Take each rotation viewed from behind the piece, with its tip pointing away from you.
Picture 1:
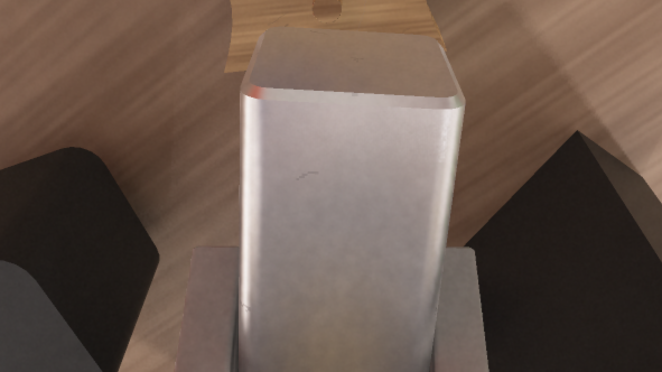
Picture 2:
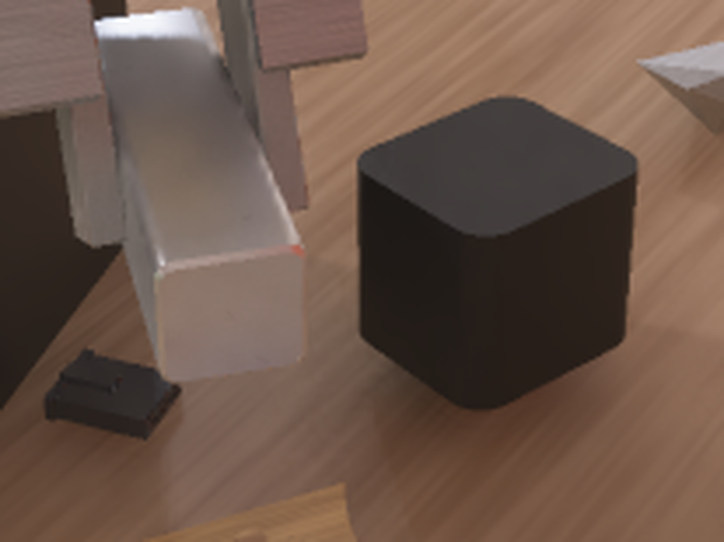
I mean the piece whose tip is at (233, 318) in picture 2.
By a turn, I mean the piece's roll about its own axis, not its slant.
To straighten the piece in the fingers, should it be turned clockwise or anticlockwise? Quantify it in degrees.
0.1° clockwise
